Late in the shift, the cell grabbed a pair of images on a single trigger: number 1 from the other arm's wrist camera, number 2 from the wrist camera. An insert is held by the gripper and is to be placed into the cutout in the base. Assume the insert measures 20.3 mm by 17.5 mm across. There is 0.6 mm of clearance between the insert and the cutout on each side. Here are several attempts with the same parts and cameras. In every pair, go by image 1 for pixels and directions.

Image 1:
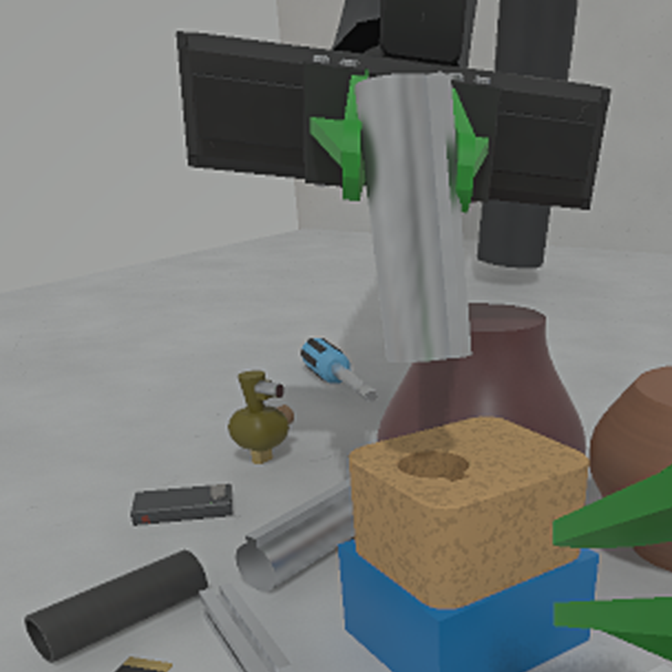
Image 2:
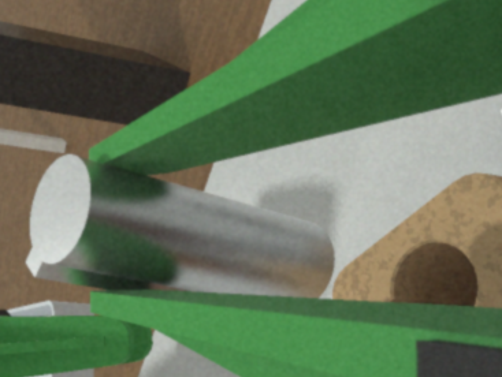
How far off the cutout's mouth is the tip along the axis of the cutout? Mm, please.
28.8 mm

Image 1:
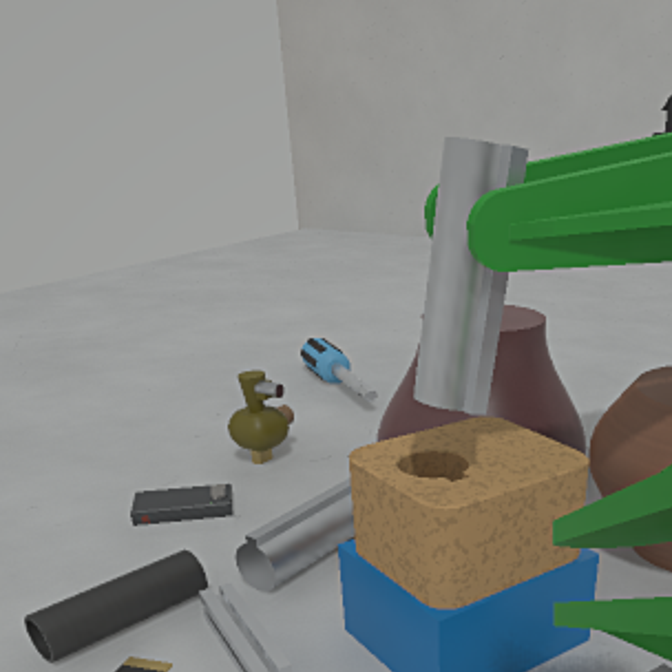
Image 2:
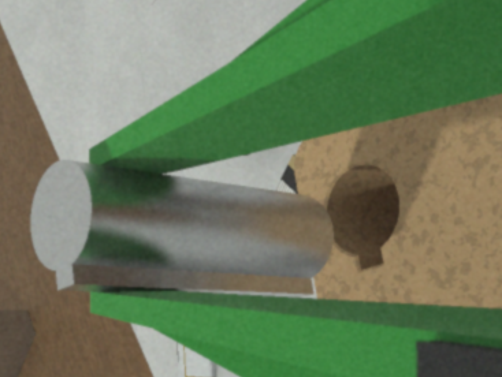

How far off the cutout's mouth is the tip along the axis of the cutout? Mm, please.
18.2 mm

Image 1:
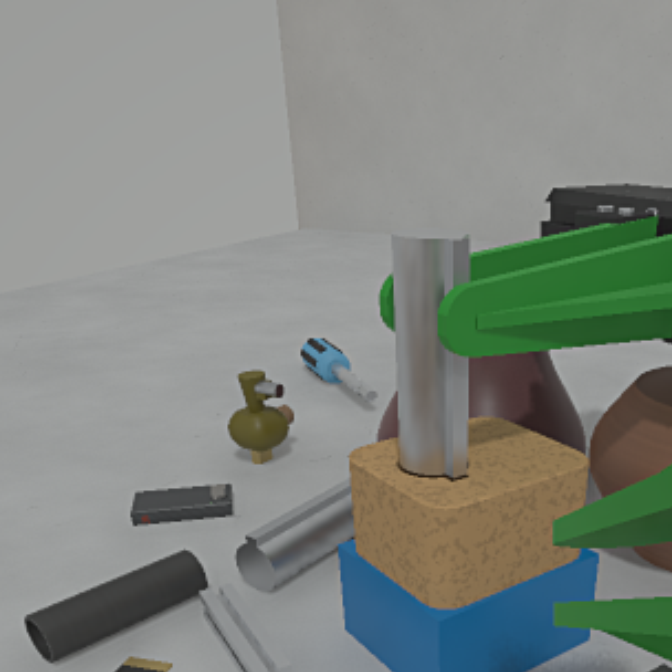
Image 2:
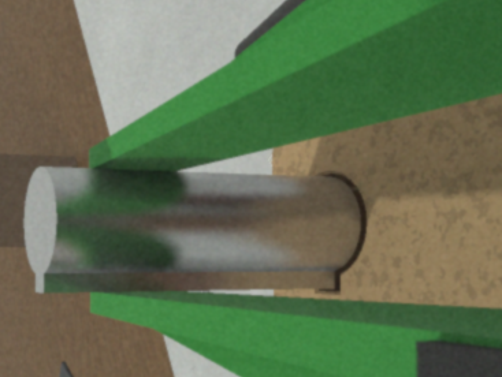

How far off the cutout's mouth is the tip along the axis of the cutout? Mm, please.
0.3 mm

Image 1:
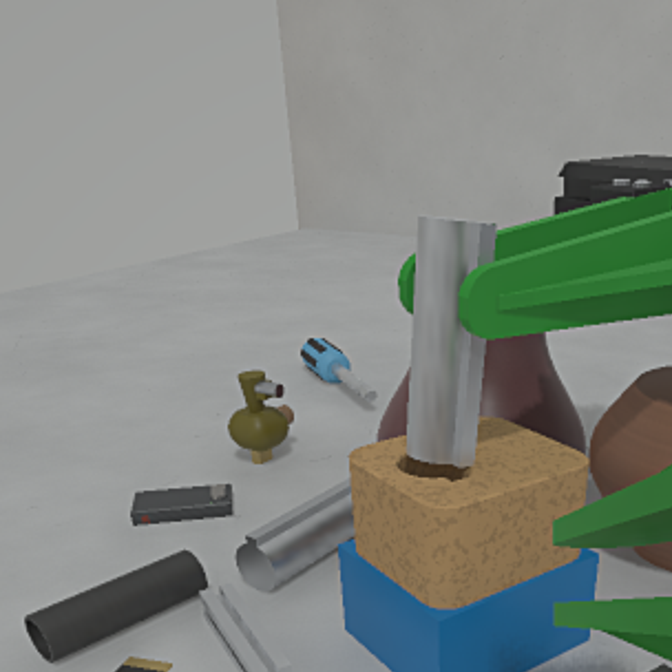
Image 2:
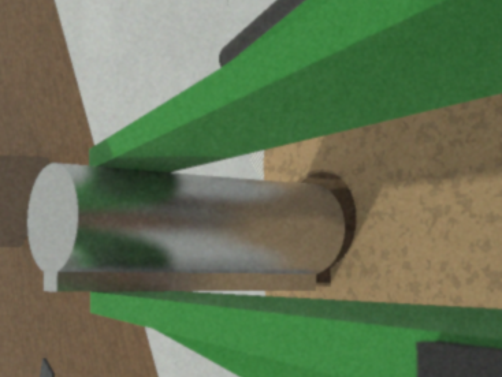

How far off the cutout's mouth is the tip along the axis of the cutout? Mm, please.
3.1 mm

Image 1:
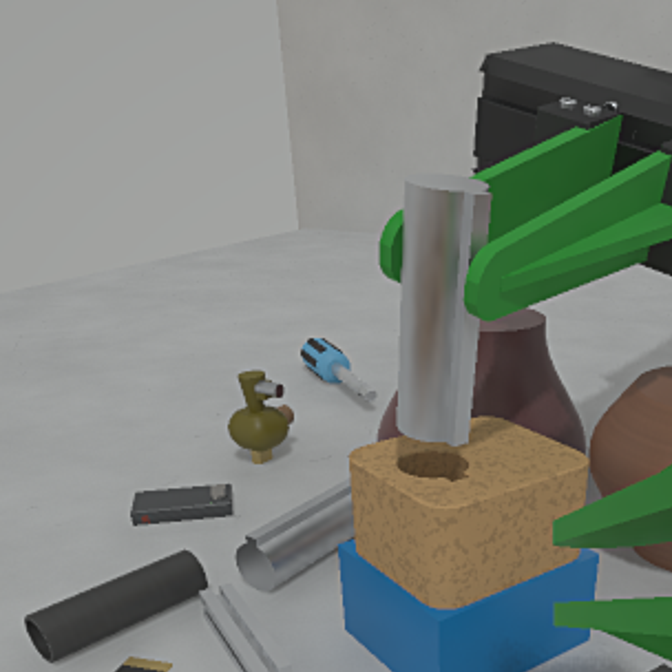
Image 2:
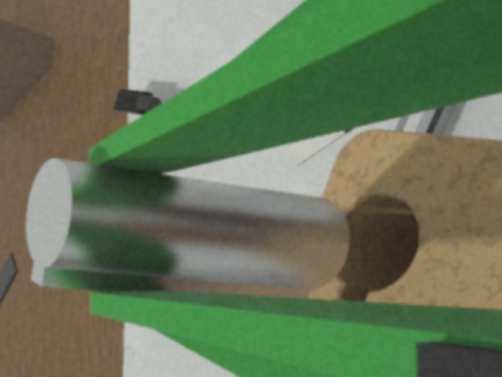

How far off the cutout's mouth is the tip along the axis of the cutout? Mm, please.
11.4 mm

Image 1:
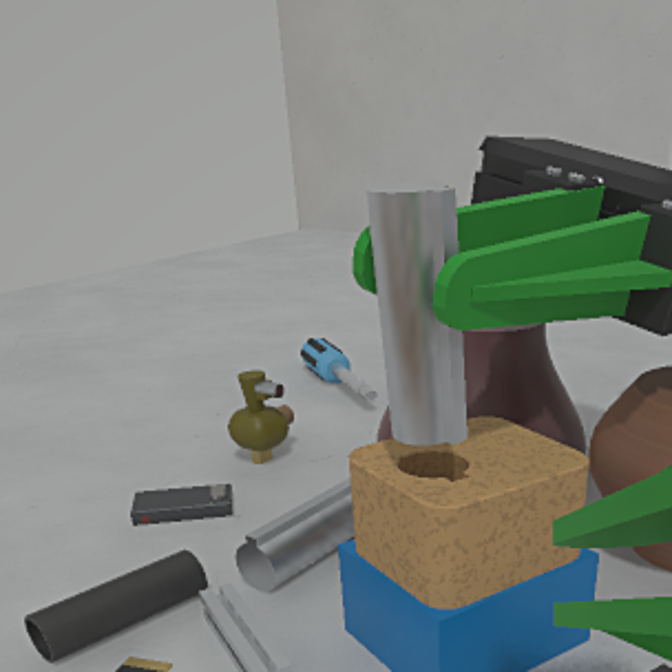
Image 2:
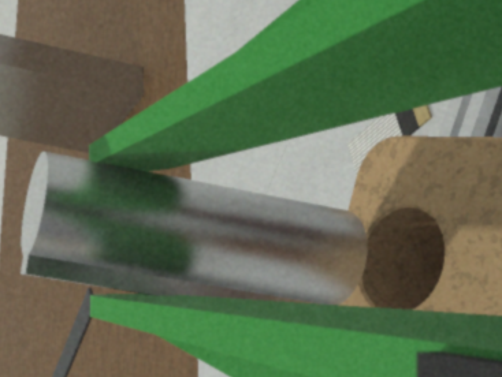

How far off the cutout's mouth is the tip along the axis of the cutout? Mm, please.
9.9 mm
